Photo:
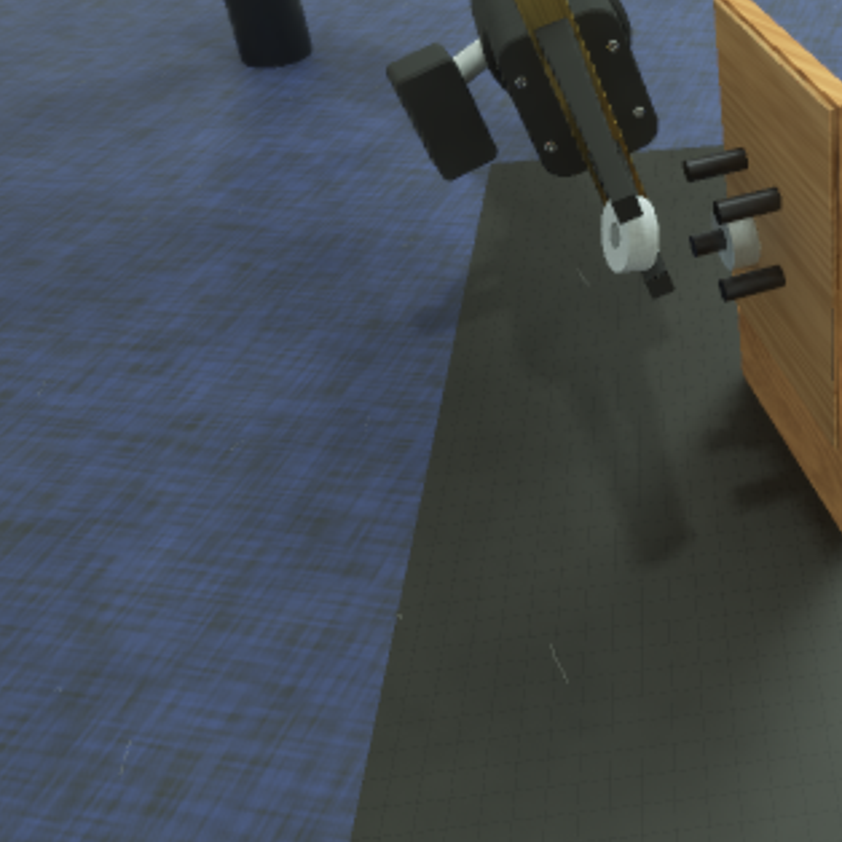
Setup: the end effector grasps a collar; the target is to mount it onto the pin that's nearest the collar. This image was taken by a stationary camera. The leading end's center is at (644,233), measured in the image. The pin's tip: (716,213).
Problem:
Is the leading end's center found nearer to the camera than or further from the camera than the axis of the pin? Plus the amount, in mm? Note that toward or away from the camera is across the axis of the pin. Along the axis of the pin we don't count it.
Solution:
Hard to tell from this view: somewhere between 6.0 mm nearer and 10.0 mm further. I'd look again from closer, or from another side.

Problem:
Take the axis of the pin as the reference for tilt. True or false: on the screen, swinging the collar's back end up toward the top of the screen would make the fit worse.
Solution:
True

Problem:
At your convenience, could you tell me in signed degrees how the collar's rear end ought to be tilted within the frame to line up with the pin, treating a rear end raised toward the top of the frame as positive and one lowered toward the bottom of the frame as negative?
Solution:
-9.2°

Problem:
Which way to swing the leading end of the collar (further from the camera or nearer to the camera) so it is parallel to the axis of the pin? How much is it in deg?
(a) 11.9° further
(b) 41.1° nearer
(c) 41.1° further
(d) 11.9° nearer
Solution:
d

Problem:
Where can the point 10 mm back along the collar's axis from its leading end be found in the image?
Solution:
(618,235)

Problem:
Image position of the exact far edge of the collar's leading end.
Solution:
(630,235)

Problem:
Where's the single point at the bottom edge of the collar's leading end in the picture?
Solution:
(647,270)

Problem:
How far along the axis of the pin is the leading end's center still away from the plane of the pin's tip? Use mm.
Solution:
28.2 mm

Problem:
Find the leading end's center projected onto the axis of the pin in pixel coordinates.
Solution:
(643,230)

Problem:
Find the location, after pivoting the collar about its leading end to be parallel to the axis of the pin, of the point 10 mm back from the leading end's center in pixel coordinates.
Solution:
(617,240)

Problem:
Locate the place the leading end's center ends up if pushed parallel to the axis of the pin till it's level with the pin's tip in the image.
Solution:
(717,216)

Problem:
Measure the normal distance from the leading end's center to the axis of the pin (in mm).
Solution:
1.2 mm
